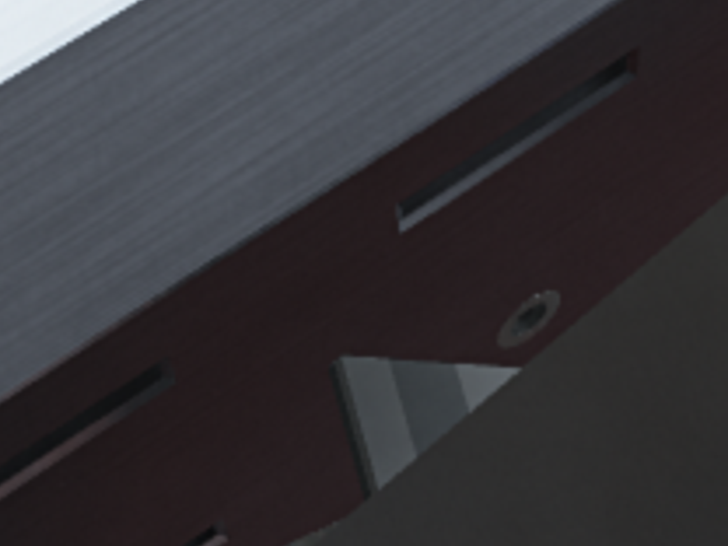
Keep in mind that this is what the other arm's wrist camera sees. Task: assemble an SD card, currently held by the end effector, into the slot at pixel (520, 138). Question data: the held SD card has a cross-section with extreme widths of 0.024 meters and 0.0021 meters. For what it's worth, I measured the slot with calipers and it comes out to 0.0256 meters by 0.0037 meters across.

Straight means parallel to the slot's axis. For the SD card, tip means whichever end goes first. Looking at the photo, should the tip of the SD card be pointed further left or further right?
It should be pointed further left.
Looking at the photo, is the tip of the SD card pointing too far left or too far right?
It's pointing too far right.
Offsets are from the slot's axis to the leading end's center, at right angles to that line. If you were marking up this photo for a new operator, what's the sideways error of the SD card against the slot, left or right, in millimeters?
Left, 18 mm
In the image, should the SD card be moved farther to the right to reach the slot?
Yes
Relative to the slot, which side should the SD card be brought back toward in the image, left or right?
Right
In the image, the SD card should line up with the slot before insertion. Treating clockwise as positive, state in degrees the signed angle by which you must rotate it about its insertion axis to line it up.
-37°
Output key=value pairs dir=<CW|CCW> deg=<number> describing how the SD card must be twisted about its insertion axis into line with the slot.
dir=CCW deg=37
